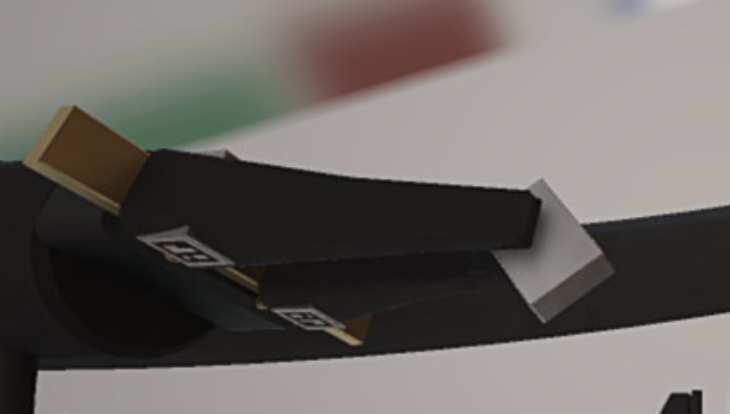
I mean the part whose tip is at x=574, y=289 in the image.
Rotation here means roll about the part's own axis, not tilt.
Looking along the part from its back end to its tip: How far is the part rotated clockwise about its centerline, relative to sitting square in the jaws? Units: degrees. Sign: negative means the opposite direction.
-4
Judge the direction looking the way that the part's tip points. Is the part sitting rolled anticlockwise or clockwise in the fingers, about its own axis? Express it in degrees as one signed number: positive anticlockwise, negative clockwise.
4
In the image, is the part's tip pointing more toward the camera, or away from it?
Toward
